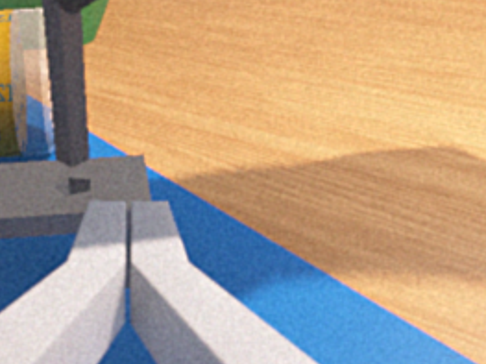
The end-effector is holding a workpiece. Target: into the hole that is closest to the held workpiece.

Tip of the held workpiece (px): (73, 157)
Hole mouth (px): (73, 186)
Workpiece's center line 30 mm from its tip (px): (65, 46)
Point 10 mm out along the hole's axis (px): (70, 147)
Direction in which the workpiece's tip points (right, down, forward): [0.02, 0.88, 0.48]
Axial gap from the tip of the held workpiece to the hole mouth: 7.1 mm
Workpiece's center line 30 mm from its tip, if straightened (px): (63, 34)
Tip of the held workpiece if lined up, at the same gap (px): (71, 158)
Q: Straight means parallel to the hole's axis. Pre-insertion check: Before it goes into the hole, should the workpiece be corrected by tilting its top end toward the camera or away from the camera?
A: Its top end should be tilted 13° away from the camera.
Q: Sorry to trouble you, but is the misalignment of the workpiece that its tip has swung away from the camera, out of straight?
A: Yes
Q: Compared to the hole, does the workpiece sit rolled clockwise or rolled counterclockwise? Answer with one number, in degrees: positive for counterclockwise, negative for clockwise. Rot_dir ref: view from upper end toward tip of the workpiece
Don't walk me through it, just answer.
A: +14
